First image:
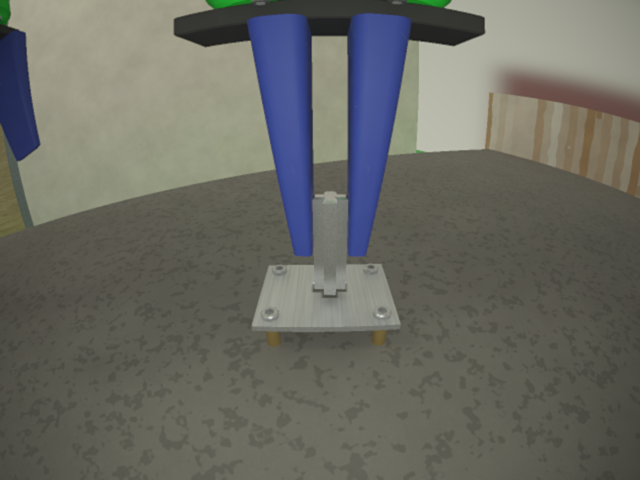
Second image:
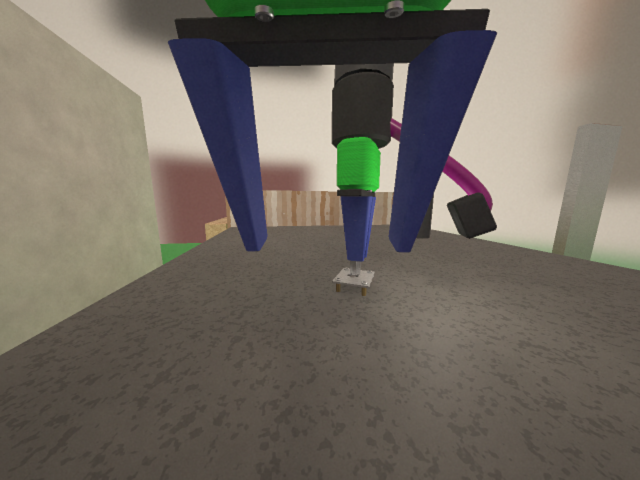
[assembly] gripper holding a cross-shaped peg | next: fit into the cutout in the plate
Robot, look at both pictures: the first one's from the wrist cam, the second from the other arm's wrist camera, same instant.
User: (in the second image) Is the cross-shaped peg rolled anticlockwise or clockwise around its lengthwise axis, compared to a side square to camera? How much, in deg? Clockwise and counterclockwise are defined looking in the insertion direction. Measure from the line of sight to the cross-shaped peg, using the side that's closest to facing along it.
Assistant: Unclear from this view: probably between 37° clockwise and 11° anticlockwise. I'd look again from closer, or from another side.
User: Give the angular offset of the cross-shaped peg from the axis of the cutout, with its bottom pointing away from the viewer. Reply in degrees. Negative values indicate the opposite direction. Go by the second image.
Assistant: 0
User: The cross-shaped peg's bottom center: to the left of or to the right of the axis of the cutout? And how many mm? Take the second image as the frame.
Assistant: right, 2.9 mm
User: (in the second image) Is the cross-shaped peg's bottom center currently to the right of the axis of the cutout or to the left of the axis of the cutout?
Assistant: right
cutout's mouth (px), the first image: (329, 287)
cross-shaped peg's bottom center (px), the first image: (329, 287)
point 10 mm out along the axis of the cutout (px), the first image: (329, 265)
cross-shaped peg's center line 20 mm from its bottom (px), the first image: (330, 239)
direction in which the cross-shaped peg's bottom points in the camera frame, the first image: [0.01, 0.90, 0.43]
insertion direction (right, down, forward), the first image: [0.02, 0.90, 0.44]
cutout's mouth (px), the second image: (352, 275)
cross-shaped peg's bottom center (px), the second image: (355, 274)
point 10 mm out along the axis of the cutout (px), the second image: (352, 267)
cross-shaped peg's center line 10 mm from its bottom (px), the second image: (355, 265)
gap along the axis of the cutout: 1.9 mm
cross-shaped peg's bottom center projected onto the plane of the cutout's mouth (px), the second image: (355, 275)
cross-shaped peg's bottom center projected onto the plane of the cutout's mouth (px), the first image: (329, 291)
